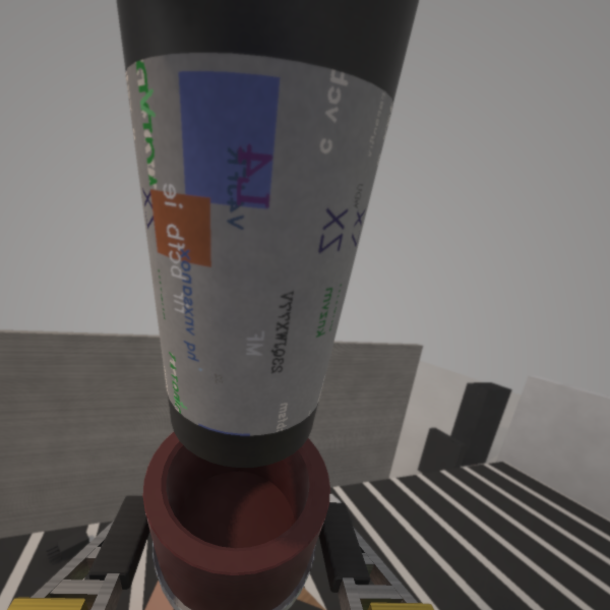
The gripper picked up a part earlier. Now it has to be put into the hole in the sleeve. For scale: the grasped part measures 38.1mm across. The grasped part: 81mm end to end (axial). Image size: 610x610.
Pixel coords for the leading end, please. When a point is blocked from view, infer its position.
(243, 414)
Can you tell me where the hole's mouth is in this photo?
(239, 469)
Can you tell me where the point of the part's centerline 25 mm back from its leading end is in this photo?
(248, 333)
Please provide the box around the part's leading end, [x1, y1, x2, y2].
[179, 377, 304, 465]
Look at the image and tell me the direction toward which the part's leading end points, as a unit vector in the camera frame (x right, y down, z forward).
[-0.08, 0.83, 0.55]
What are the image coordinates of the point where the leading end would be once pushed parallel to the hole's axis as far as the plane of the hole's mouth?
(239, 469)
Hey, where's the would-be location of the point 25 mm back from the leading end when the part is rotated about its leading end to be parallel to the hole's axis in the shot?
(248, 333)
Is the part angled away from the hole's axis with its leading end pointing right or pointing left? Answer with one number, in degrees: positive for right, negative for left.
0
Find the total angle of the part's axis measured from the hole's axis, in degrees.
0°
